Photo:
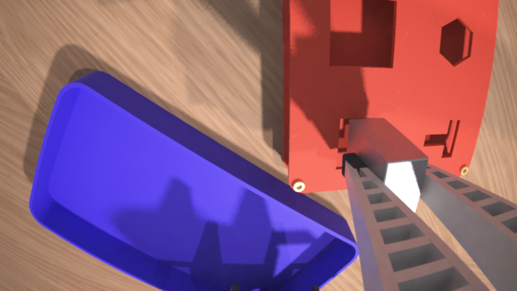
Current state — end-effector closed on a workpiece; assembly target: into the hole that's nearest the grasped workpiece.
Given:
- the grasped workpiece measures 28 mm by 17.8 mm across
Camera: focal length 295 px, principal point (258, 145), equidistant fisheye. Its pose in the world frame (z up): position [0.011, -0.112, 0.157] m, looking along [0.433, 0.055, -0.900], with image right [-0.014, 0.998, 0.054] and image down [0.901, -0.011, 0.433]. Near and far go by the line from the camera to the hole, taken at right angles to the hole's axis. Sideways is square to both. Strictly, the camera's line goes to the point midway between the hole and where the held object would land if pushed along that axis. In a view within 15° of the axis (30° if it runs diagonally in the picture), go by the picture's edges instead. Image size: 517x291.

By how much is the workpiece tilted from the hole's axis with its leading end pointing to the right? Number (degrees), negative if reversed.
0
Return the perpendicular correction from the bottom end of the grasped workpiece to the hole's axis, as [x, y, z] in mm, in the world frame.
[4.8, 0.2, 0.0]
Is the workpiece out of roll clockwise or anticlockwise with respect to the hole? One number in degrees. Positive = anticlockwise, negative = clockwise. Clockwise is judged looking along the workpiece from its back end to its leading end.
+2
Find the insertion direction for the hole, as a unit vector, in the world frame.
[0.00, 0.00, -1.00]
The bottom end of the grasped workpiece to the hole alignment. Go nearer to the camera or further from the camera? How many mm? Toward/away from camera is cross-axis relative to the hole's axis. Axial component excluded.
Further, 3.6 mm
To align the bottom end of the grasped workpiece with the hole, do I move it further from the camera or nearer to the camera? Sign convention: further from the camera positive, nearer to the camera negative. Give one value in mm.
+3.6
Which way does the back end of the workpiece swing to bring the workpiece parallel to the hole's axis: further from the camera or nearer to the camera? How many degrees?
0°
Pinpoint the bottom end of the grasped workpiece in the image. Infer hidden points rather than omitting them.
(363, 145)
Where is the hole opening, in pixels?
(355, 144)
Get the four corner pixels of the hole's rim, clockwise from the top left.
(340, 118), (374, 117), (367, 167), (335, 169)
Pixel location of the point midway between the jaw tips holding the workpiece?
(373, 160)
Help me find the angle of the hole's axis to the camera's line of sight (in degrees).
33°
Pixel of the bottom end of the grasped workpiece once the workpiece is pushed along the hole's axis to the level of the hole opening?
(356, 135)
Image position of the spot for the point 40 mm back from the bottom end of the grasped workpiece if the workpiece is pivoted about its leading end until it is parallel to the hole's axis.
(400, 191)
